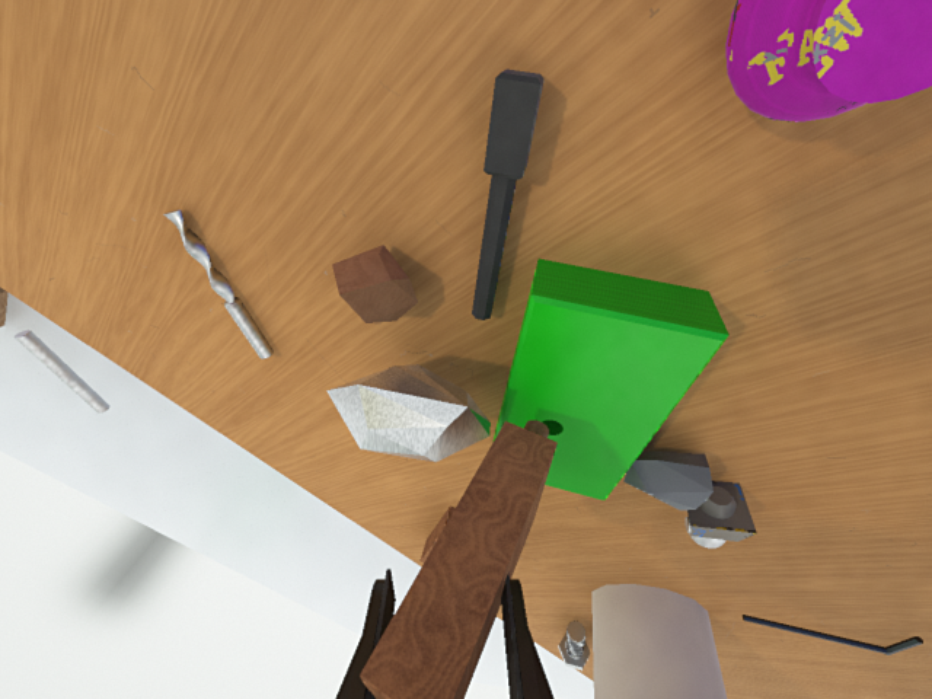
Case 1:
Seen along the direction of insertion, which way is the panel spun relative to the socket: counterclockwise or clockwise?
It's spun counterclockwise.
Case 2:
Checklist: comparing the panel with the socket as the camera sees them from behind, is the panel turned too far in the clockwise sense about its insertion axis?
No
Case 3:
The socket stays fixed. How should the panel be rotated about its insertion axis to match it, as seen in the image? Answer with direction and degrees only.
clockwise 5 degrees
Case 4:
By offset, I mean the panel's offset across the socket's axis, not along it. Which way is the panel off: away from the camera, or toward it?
toward
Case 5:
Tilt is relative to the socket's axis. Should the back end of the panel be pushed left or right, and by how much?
Right, 14°
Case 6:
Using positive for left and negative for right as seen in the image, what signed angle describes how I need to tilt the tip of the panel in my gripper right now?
14°
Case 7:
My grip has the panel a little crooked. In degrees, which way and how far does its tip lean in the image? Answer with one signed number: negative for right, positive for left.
-14°
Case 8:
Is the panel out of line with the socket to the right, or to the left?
left
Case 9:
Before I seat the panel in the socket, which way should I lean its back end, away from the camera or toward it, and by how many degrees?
Away from the camera, by 4 degrees.
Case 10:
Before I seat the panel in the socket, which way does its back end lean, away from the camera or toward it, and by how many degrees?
Toward the camera, by 4 degrees.
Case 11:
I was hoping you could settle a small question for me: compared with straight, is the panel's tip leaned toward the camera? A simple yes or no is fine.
No
